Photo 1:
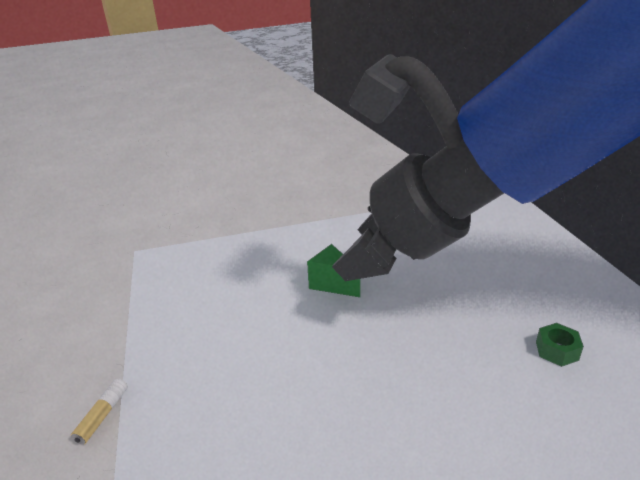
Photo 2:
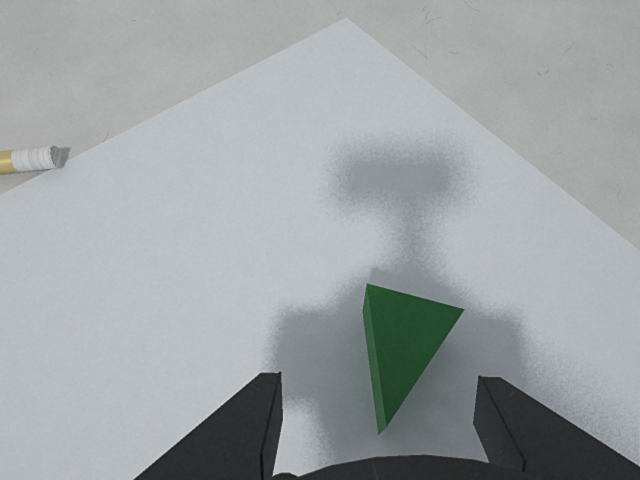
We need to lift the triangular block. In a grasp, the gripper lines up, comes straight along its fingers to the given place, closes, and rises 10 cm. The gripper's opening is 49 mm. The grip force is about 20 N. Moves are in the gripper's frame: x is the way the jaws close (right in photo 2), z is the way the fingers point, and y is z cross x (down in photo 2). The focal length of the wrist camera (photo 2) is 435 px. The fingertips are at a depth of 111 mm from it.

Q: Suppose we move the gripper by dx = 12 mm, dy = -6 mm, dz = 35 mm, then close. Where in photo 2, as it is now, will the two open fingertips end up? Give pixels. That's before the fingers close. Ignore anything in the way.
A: (330, 313) and (480, 315)

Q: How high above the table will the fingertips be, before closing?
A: 24 mm

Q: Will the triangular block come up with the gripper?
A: Yes

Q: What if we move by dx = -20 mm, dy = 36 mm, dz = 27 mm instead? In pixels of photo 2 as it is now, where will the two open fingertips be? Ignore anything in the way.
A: (238, 435) and (382, 438)
